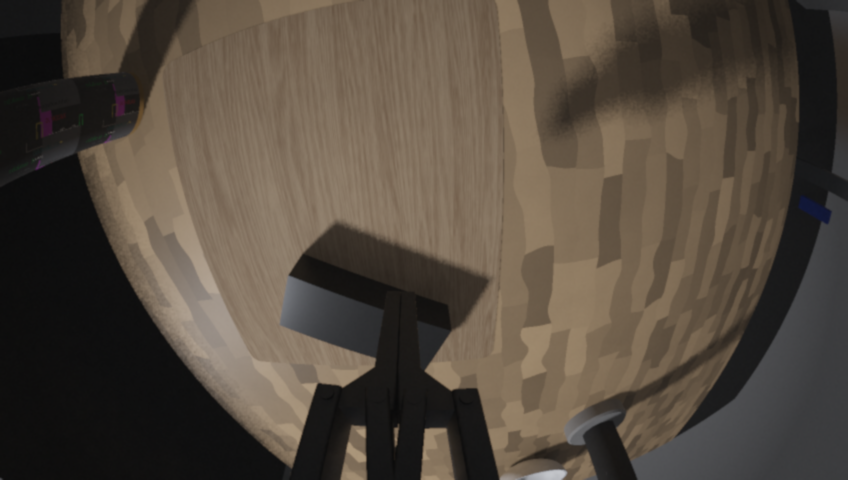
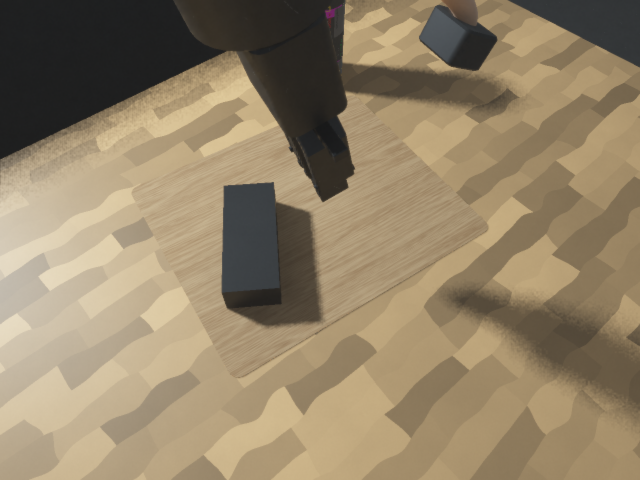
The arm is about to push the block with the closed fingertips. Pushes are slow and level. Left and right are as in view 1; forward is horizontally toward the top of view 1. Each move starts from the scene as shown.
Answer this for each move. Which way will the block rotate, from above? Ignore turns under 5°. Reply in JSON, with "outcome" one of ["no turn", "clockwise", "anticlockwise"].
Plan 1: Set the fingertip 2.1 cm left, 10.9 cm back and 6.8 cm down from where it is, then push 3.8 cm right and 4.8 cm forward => {"outcome": "anticlockwise"}
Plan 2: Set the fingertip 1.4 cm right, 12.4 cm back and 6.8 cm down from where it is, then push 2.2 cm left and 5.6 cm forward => {"outcome": "anticlockwise"}
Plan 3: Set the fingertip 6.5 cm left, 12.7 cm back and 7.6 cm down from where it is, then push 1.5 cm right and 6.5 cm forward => {"outcome": "clockwise"}
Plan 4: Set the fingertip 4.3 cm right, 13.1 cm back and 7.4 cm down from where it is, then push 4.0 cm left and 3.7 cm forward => {"outcome": "no turn"}
